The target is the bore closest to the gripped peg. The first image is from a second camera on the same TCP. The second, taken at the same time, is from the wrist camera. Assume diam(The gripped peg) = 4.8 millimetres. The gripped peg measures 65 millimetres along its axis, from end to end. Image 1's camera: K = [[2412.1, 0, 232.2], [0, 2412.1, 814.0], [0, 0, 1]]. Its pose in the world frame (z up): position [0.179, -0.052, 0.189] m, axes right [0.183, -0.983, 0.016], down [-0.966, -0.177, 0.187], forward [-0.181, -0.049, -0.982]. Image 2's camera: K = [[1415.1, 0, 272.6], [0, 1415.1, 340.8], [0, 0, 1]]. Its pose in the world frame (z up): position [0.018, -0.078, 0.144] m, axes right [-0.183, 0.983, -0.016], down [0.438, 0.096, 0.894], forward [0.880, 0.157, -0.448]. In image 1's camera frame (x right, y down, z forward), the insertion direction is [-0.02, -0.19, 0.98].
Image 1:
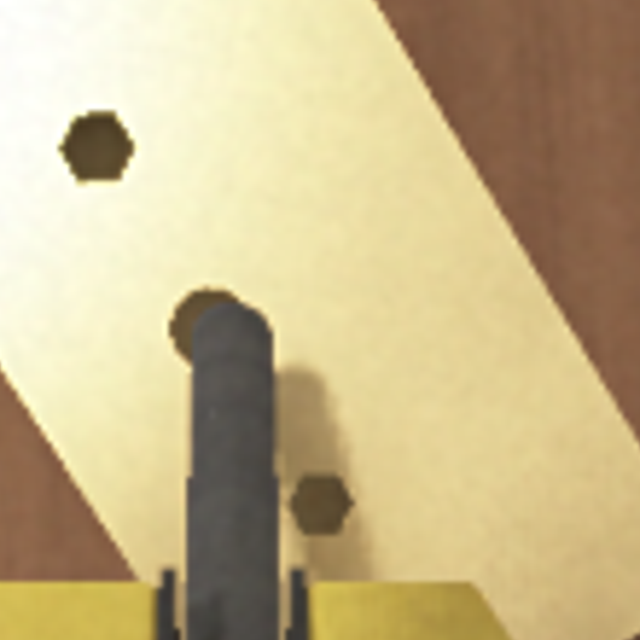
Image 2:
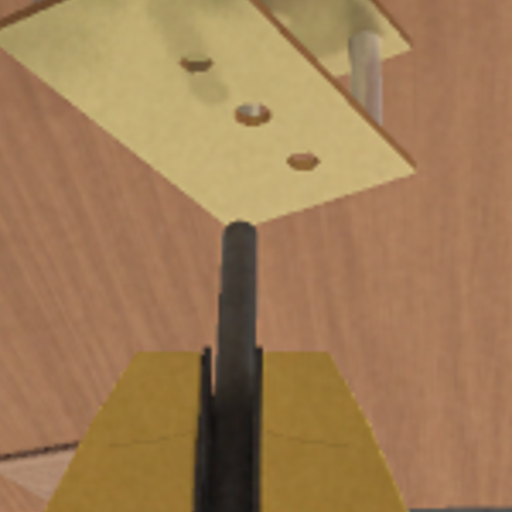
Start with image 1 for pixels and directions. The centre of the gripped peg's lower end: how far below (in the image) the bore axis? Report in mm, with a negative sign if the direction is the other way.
0.8
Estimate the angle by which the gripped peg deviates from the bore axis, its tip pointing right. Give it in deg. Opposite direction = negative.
1
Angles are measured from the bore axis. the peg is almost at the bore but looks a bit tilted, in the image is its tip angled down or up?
its tip is angled up.
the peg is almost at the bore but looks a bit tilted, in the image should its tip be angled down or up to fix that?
its tip should be angled down.
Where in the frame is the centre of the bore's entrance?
x=210, y=328
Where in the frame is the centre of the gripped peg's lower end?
x=232, y=339
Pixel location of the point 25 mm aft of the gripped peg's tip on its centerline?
x=232, y=577
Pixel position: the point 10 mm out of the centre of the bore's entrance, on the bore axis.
x=211, y=327
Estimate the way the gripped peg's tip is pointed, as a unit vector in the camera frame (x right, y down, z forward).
[0.00, -0.63, 0.78]
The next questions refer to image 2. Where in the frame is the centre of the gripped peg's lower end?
x=240, y=235
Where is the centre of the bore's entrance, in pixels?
x=252, y=114
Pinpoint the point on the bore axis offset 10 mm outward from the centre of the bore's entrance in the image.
x=250, y=174
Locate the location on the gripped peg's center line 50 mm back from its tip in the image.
x=231, y=478
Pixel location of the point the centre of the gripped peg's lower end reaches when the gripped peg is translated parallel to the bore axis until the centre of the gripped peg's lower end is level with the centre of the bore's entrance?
x=244, y=111
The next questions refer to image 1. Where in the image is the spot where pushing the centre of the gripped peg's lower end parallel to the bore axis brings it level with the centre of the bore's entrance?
x=227, y=341
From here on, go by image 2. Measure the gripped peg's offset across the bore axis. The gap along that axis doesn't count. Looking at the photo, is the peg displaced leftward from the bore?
Yes
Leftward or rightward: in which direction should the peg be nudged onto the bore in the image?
Rightward
